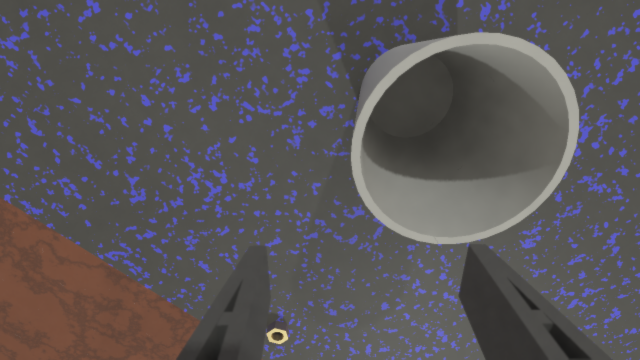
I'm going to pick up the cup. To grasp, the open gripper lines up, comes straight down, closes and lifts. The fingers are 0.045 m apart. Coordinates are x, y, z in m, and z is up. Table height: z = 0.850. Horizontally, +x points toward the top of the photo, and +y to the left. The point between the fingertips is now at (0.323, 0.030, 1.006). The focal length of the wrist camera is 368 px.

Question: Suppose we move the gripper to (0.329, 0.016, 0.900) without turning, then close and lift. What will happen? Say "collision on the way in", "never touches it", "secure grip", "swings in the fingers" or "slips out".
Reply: secure grip
